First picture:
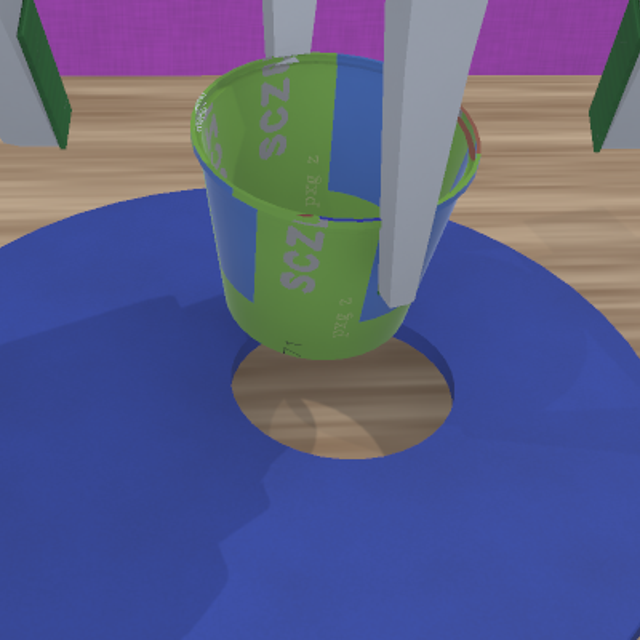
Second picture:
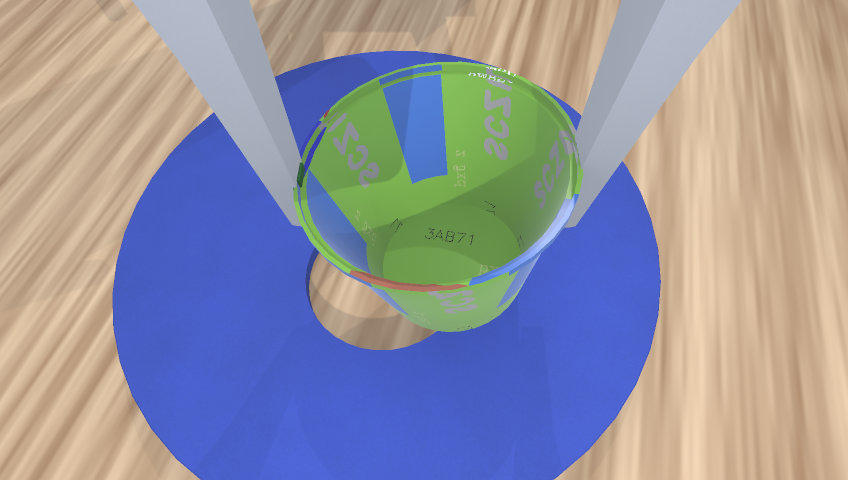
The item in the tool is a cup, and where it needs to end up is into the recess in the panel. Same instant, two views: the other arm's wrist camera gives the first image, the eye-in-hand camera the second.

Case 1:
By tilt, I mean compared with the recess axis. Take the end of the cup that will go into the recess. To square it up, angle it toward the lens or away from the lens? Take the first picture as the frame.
Toward the lens
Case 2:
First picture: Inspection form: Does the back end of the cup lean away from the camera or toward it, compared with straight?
The back end leans 6.4° toward the camera.
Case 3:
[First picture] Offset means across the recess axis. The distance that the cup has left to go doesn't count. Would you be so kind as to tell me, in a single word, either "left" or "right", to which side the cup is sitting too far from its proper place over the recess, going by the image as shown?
left
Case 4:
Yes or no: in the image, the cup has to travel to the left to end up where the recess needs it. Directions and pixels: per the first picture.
No
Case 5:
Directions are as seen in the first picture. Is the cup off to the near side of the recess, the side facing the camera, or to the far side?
far
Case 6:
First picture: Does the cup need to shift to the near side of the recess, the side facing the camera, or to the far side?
near
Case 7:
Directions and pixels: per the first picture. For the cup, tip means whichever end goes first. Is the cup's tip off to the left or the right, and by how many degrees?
The left, 2.4°
